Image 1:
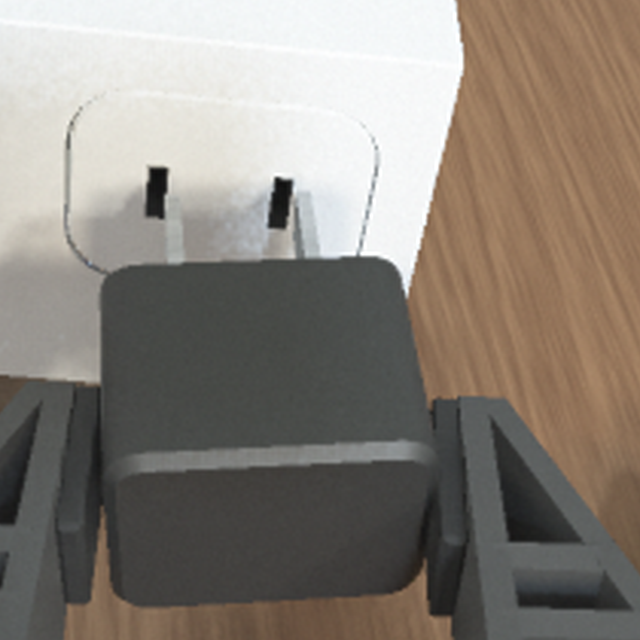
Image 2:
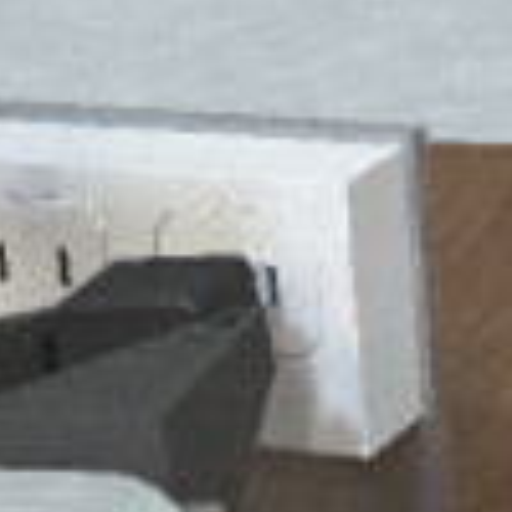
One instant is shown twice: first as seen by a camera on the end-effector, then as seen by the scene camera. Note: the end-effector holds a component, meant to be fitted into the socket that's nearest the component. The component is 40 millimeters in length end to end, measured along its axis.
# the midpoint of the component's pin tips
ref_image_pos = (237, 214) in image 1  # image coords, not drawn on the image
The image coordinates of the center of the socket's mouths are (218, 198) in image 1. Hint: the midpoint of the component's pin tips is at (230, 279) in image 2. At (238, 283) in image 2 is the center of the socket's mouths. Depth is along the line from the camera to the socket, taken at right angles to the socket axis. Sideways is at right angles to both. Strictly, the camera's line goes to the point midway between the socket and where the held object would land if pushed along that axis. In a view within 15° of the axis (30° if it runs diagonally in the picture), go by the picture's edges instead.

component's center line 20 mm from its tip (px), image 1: (252, 361)
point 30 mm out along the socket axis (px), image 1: (209, 416)
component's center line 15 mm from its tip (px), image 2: (193, 309)
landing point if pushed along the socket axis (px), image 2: (246, 269)
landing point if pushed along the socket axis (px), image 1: (238, 179)

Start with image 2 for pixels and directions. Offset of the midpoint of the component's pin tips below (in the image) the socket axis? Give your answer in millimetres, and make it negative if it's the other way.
-1.2

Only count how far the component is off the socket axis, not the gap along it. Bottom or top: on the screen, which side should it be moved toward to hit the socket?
bottom

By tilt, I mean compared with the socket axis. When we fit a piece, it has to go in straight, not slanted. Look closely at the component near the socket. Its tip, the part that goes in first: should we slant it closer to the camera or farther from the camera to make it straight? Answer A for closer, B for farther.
A

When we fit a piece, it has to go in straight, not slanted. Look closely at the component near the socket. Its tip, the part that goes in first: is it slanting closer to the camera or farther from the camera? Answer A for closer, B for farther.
B

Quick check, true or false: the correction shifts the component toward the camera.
False

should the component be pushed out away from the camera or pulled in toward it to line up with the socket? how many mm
pushed out away from the camera, 2.9 mm

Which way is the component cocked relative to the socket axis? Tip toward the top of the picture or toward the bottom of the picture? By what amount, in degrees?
3° up

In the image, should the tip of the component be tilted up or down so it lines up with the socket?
down

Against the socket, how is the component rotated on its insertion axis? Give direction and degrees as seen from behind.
Anticlockwise 5°

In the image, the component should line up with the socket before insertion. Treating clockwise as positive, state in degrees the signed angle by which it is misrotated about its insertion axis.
-5°

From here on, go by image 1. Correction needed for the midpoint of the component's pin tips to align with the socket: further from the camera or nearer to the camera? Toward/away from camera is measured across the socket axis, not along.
further

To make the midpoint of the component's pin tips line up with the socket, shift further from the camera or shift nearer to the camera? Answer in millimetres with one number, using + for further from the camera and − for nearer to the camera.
2.5
